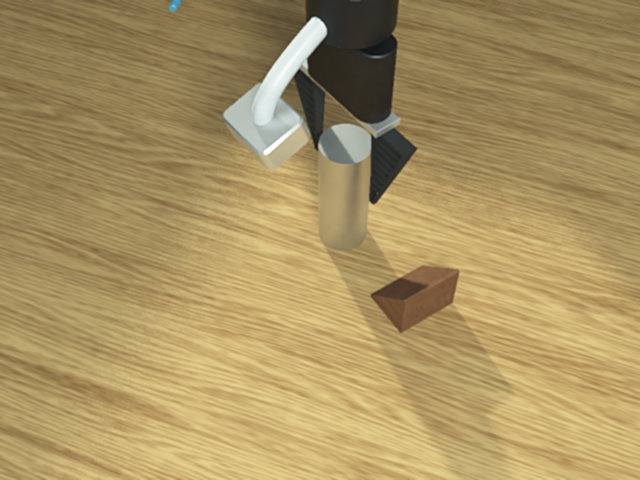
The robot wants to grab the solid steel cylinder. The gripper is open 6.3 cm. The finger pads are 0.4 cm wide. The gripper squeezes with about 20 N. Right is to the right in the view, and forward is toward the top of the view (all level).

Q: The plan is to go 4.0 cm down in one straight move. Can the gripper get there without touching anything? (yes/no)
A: yes
